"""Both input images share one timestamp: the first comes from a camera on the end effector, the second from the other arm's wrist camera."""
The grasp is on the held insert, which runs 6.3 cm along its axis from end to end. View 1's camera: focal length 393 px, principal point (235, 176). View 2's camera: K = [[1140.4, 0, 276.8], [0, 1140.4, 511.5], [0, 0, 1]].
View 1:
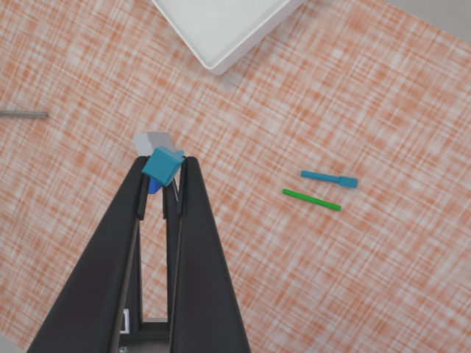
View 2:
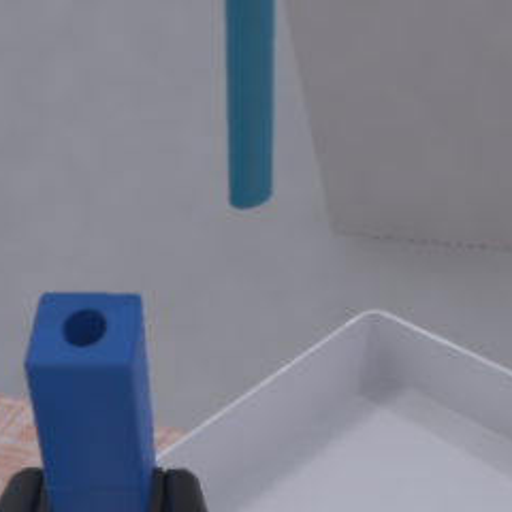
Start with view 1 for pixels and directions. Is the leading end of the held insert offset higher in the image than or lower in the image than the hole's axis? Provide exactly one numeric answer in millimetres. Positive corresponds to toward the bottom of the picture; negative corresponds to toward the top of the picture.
-14.0
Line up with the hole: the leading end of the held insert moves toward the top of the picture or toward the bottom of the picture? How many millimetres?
14.0 mm down
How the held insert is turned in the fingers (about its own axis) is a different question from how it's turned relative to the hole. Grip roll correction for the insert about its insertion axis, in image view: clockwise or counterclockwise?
counterclockwise
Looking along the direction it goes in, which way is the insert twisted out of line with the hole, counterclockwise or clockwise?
It's twisted 31° clockwise out of line.
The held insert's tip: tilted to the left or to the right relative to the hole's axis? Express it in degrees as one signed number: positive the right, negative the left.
0
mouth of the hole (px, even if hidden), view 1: (142, 180)
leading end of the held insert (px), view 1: (179, 156)
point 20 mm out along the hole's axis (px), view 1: (135, 185)
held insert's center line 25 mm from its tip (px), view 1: (173, 159)
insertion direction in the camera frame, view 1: [-0.04, -0.12, 0.99]
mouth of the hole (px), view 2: (84, 327)
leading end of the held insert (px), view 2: (250, 195)
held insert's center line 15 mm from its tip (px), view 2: (250, 83)
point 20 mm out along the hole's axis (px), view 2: (65, 184)
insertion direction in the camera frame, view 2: [-0.01, 0.70, 0.71]
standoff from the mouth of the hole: 10.7 mm
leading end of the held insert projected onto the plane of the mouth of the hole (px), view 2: (251, 265)
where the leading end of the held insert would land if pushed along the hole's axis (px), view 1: (181, 154)
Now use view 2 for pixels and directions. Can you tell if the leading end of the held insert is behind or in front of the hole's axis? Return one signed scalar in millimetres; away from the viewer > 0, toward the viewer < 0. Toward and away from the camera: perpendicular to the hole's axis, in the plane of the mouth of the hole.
12.2
